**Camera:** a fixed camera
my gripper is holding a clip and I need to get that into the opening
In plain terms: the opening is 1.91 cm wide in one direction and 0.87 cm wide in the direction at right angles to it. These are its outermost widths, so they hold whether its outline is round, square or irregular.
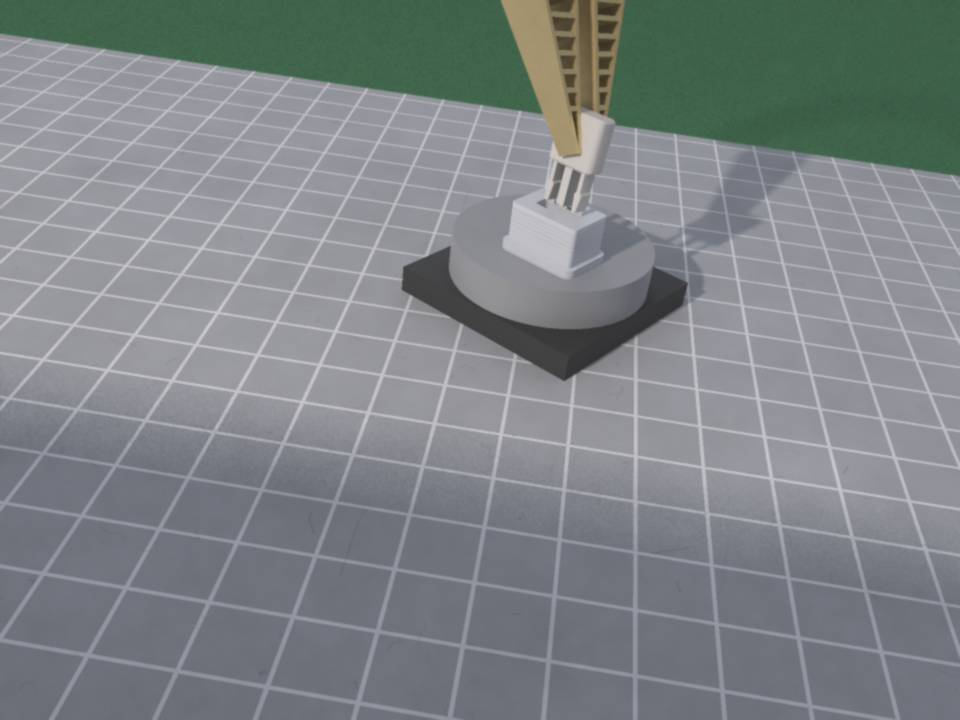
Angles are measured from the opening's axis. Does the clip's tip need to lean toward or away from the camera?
It needs to lean away from the camera.
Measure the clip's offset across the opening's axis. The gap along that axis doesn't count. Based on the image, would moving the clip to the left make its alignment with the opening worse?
No
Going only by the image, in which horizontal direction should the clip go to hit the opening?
Leftward
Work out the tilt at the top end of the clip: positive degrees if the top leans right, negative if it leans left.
+5°
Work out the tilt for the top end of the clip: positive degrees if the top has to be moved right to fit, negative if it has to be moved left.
-5°
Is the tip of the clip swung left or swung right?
It's swung left.
